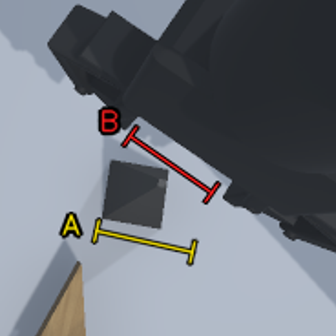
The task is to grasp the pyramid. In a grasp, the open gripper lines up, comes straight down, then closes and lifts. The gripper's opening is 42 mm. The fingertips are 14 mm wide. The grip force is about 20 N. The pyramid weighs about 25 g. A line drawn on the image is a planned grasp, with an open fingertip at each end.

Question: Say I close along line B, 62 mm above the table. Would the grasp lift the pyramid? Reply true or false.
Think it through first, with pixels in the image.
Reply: Open fingertips: [130, 136] and [211, 192]
Way in: clear.
The fingers overlap it by 3 mm from their tips.
They meet a corner or a slope.
That's too steep for friction to hold.
Answer: false
